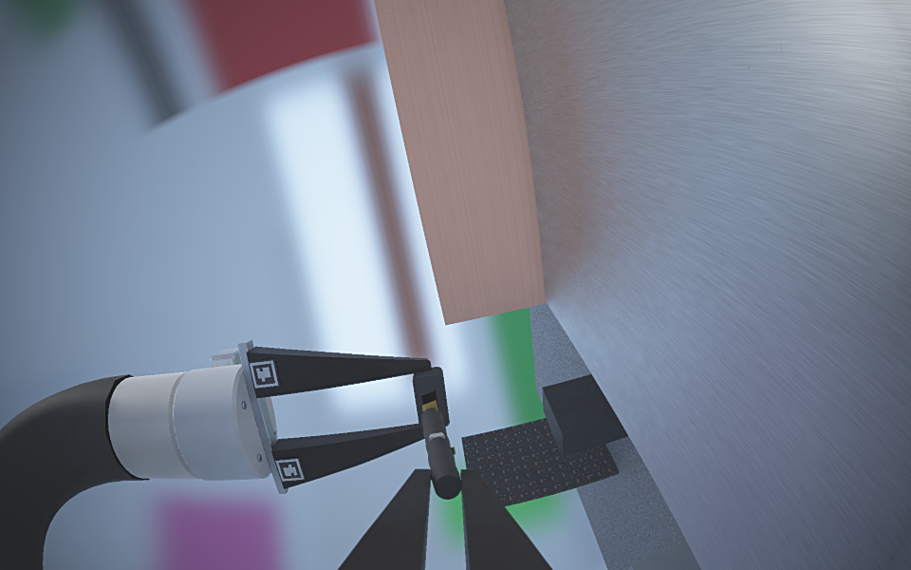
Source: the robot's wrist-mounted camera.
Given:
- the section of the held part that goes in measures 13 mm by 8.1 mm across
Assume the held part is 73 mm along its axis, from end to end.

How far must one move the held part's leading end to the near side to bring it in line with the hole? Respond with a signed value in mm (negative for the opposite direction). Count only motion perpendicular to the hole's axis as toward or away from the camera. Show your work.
Tip at (430, 410), hole at (429, 402)
Gap along the axis ≈ 7.3 mm
Pushed straight in, it lands at (430, 406)
Its miss has a component of 3.9 px to the far side
Scale that way ≈ 1.55 px/mm
Offset = 3.9 / 1.55 = 2.5 mm
So: 2.5
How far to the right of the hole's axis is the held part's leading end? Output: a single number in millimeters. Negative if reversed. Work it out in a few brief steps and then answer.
Tip at (430, 410), hole at (429, 402)
Gap along the axis ≈ 7.3 mm
Pushed straight in, it lands at (430, 406)
Its miss has a component of 0.2 px right
Scale that way ≈ 1.69 px/mm
Offset = 0.2 / 1.69 = 0.1 mm
So: 0.1
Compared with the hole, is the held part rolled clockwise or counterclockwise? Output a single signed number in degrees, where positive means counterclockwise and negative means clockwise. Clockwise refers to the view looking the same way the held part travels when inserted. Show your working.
Across its tip, its midline runs from (423, 412) to (436, 409)
Matched to the hole, that would run from (423, 411) to (436, 409)
So it's rolled about 1° counterclockwise
So: 1
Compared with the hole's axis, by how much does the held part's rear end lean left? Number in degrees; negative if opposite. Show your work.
Tip at (430, 410)
50 mm back along its center line: (440, 457)
If it were straight, that would be at (431, 451)
The difference has a component of 9.8 px right
At about 2.22 px/mm, that's 9.8 / 2.22 = 4.4 mm
Its rear end leans asin(4.4 / 50) = 5° that way, so its tip points left
So: -5
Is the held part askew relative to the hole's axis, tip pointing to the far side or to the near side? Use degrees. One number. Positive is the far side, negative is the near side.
-4
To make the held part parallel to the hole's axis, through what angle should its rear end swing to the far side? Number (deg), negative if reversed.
-4
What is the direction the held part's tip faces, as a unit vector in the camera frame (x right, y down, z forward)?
[-0.16, -0.12, 0.98]
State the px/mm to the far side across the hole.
1.6
